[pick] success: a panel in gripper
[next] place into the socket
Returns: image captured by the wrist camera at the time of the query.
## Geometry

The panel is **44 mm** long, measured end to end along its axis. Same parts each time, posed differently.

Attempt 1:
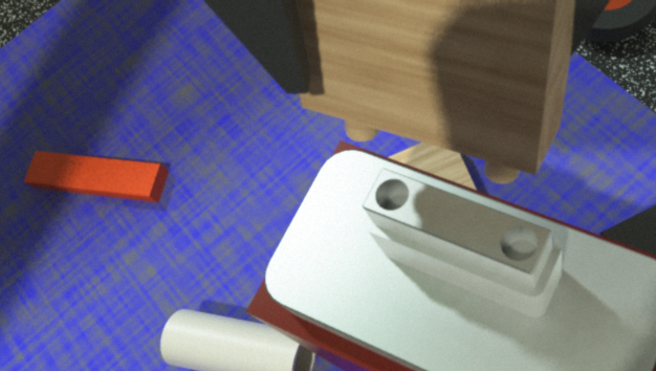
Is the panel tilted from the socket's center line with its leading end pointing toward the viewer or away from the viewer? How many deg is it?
15.5 degrees toward

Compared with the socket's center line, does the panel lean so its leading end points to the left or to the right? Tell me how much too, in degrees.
12.7 degrees left

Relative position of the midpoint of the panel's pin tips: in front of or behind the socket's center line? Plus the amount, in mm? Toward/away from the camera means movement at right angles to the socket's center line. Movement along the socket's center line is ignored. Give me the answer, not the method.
8 mm behind
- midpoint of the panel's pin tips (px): [430, 152]
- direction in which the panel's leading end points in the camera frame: [0.03, 0.62, 0.79]

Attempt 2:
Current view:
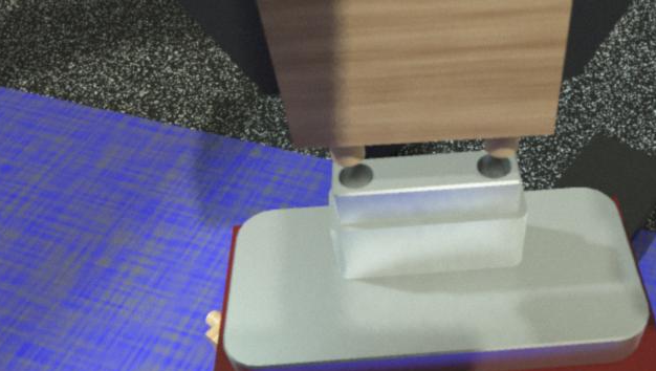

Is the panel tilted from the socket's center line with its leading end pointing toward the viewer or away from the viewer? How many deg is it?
0.6 degrees toward

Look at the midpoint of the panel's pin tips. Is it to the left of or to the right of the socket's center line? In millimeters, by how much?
0 mm

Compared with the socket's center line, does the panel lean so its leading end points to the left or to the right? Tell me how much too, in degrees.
0.2 degrees right

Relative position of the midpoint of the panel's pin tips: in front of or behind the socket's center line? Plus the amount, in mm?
7 mm in front
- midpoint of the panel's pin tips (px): [424, 152]
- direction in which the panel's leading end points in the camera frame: [0.03, 0.62, 0.79]
